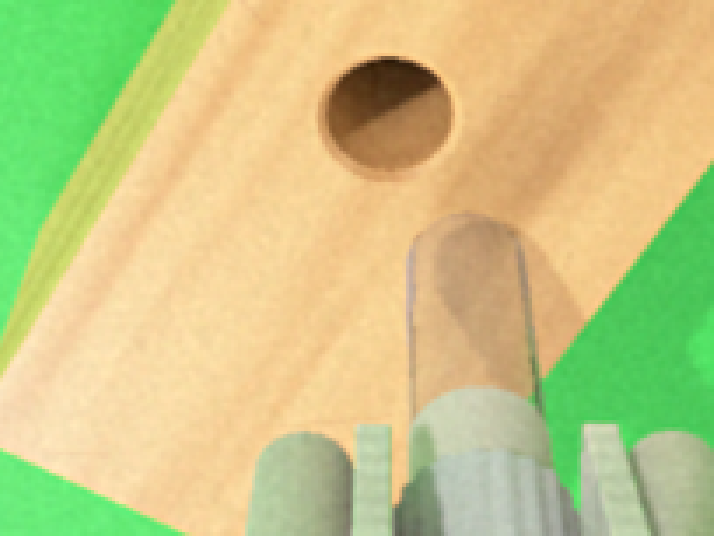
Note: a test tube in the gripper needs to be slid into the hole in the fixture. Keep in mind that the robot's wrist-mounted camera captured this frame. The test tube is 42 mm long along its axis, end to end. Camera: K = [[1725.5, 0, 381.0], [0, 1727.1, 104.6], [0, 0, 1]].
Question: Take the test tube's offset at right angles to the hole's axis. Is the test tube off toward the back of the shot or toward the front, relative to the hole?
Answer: Toward the back
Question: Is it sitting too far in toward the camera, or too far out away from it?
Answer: Too far out away from it
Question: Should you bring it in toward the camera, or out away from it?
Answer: In toward the camera
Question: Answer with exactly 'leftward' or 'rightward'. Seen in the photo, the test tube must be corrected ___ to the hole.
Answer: leftward
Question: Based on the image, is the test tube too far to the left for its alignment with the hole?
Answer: No
